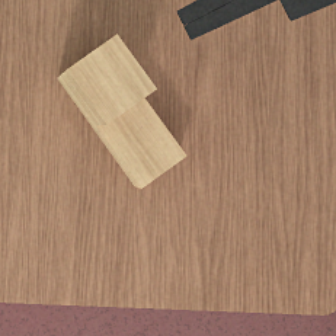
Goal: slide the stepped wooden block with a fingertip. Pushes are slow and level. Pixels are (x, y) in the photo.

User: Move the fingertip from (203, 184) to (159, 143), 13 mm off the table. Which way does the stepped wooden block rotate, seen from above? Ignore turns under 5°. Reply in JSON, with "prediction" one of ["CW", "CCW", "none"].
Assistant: {"prediction": "none"}
